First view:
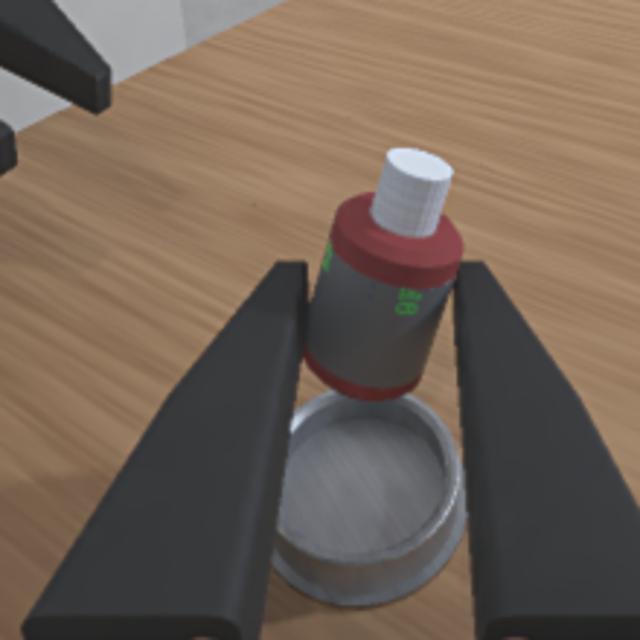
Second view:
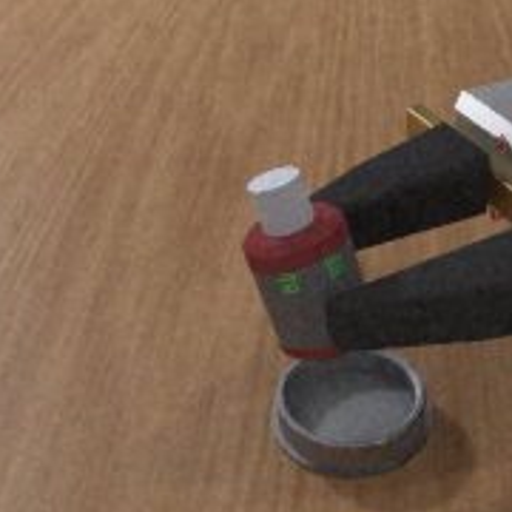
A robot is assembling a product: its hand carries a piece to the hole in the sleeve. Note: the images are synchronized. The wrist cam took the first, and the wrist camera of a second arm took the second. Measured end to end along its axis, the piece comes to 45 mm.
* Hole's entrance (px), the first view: (360, 463)
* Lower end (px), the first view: (359, 362)
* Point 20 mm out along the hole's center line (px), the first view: (358, 394)
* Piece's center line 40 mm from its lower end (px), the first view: (412, 187)
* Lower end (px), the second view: (330, 336)
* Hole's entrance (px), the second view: (351, 390)
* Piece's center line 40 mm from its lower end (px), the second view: (280, 198)
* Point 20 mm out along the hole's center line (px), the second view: (350, 335)
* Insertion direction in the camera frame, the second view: [0.04, 0.78, 0.62]
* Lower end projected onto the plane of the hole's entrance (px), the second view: (332, 398)
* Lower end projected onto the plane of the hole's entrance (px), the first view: (362, 438)
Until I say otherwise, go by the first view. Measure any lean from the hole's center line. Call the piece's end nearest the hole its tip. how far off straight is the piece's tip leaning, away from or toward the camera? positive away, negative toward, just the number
-9°
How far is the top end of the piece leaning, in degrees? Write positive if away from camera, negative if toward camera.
+9°
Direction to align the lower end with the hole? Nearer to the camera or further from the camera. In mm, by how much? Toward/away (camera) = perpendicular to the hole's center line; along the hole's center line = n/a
Nearer, 5.9 mm
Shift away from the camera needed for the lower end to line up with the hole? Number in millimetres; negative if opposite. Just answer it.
-5.9
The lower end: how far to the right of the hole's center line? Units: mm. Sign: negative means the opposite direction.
0.5
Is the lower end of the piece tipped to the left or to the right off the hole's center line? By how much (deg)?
Left, 16°
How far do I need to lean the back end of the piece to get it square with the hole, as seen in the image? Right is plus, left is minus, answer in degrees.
-16°
